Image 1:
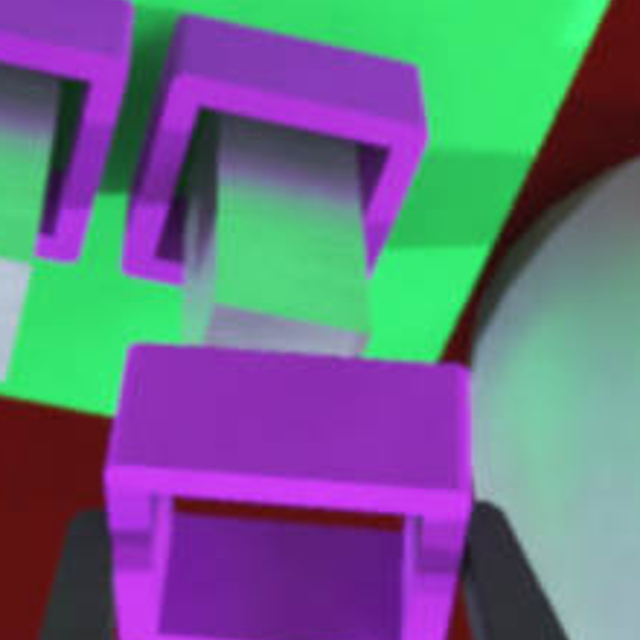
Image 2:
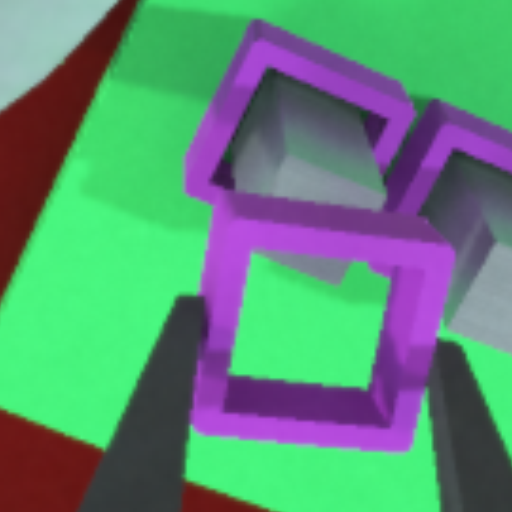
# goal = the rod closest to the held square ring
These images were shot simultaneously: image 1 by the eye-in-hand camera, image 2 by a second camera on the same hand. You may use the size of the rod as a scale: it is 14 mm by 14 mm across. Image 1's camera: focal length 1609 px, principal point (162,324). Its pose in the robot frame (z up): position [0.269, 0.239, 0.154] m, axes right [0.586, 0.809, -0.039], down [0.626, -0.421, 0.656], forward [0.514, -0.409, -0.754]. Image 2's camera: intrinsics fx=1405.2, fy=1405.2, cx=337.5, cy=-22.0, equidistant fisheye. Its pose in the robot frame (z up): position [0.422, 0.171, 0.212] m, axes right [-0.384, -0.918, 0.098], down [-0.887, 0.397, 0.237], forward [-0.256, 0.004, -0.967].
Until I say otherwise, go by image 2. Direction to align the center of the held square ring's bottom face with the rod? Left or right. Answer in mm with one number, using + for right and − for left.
+2.9
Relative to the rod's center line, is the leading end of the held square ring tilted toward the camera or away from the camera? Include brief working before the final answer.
Leading end at (304,305)
10 mm back along its center line: (320,336)
If it were straight, that would be at (311,345)
The difference has a component of 7.2 px toward the camera
At about 7.8 px/mm, that's 7.2 / 7.8 = 0.9 mm
Its rear end leans asin(0.9 / 10) = 5° that way, so its leading end points away from the camera
=> Away
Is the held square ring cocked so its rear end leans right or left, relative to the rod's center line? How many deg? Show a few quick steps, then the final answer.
Leading end at (304,305)
10 mm back along its center line: (320,336)
If it were straight, that would be at (311,345)
The difference has a component of 11.1 px right
At about 9.0 px/mm, that's 11.1 / 9.0 = 1.2 mm
Its rear end leans asin(1.2 / 10) = 7° that way, so its leading end points left
=> 7° right
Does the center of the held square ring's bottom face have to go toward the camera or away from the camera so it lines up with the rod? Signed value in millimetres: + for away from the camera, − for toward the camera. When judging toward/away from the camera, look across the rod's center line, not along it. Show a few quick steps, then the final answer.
Image 2: leading end at (304,305), rod at (313,222)
Image 1: leading end at (291,453), rod at (272,376)
Let g be the gap along the axis, d the offset away from image 2's camera, and s the offset to the right in image 2
s ≈ -2.9 mm
In image 2 it looks 9.5 mm out along the axis: 0.41 g + 0.91 d + 0.02 s = 9.5
In image 1 it looks 6.2 mm out along the axis: 0.68 g - 0.69 d + 0.24 s = 6.2
Solving: g = 14.3 mm, d = 4.1 mm
=> -4.1
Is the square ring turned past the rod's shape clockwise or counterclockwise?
counterclockwise
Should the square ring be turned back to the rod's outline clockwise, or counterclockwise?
clockwise
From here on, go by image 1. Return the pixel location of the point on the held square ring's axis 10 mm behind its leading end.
(283,559)
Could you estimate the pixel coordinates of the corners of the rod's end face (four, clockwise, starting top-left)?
(215,302), (372,334), (324,444), (176,415)
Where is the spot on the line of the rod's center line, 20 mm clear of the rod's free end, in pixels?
(275,547)
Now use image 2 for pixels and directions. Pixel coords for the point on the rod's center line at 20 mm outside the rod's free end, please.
(327,292)
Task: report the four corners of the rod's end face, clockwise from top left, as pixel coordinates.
(287,153), (387,196), (338,287), (239,247)
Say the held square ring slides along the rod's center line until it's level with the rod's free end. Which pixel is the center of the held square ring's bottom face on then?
(295,254)
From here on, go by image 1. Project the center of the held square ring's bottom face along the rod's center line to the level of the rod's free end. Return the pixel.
(288,335)
